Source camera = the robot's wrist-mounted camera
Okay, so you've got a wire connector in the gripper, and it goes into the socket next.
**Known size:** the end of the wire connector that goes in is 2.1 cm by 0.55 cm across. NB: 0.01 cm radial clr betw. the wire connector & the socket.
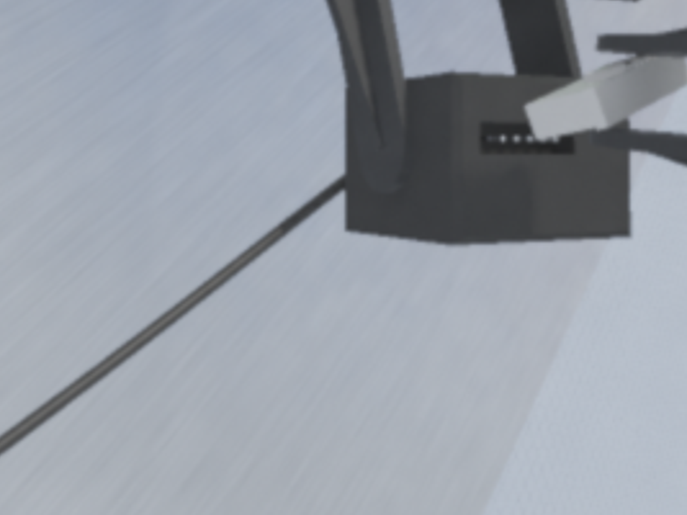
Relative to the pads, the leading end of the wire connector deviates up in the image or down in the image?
down
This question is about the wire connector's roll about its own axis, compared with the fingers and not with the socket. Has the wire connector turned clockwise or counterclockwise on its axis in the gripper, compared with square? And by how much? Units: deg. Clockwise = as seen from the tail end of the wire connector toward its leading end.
counterclockwise, 20 deg
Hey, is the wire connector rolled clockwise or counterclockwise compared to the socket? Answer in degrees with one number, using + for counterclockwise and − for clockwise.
+20
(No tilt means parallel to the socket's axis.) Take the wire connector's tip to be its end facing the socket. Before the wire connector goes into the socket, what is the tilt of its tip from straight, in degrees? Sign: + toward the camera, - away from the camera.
+9°
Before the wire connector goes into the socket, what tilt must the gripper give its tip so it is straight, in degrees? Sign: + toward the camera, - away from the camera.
-9°
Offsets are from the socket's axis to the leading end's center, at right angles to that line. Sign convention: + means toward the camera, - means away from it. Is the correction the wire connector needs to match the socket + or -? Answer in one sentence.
The correction is -.
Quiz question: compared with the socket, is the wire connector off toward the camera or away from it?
Toward it
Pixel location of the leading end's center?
(571,102)
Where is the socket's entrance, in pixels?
(528,138)
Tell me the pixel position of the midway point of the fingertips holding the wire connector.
(609,90)
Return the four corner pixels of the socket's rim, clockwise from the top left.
(479,121), (574,123), (574,154), (479,153)
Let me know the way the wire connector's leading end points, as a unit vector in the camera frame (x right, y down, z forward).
[-0.58, 0.18, 0.79]
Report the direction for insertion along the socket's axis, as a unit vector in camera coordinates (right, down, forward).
[-0.47, 0.05, 0.88]
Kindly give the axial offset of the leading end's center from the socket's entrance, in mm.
20.1 mm
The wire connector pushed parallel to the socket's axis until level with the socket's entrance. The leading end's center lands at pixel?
(497,109)
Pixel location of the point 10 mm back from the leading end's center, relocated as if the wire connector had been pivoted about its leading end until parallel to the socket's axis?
(614,99)
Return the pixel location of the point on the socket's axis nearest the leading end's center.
(604,135)
